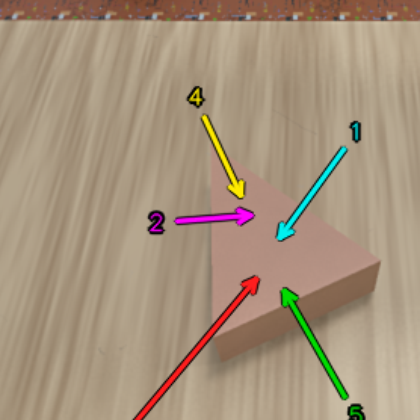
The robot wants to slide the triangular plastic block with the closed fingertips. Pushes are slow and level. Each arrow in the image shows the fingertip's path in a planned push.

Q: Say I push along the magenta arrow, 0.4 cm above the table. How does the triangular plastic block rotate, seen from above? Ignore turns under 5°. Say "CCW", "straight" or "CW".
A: CW
